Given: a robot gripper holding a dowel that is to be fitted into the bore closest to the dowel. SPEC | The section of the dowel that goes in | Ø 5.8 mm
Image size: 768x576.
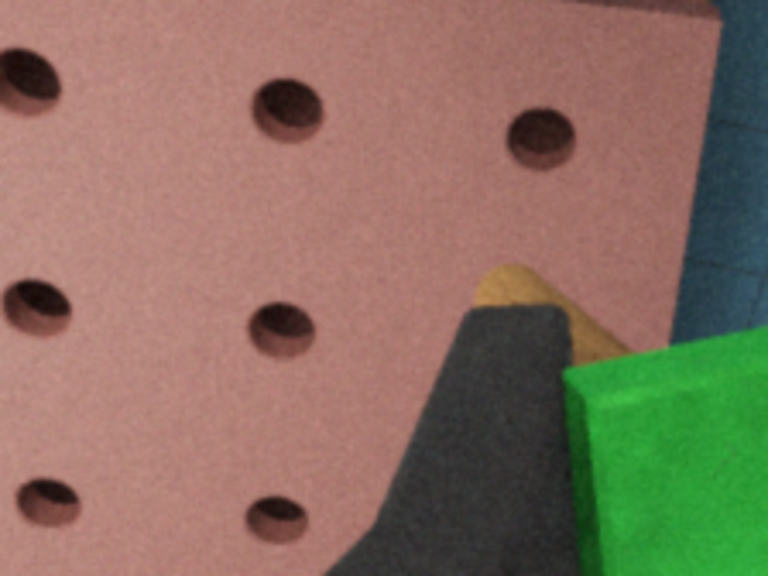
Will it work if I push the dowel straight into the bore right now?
No. Tilt the dowel's tail end 17 deg left and 14 deg away from the camera, pivoting on its tip. Shift the dowel 2.0 mm right and 2.9 mm away from the camera. Then guide it straight in.
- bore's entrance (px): (541,140)
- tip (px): (510,298)
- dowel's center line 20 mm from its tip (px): (592,374)
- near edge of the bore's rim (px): (543,108)
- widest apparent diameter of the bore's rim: 69 px
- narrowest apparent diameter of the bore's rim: 63 px
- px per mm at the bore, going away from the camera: 8.9
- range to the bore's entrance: 15.1 cm
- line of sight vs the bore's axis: 22 deg
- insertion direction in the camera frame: [-0.06, -0.45, 0.89]
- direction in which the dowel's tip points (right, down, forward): [-0.37, -0.22, 0.90]
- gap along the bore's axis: 40.4 mm
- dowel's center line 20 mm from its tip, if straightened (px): (499,443)
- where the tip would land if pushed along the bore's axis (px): (524,113)
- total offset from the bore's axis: 3.5 mm
